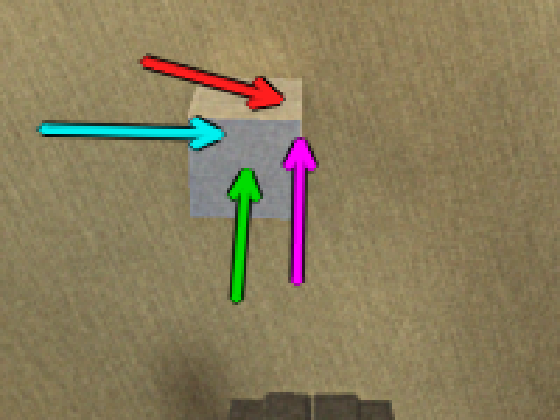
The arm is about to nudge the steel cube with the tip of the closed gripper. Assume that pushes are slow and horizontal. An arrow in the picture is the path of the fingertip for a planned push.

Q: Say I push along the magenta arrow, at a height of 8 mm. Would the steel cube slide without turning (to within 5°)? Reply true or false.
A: false
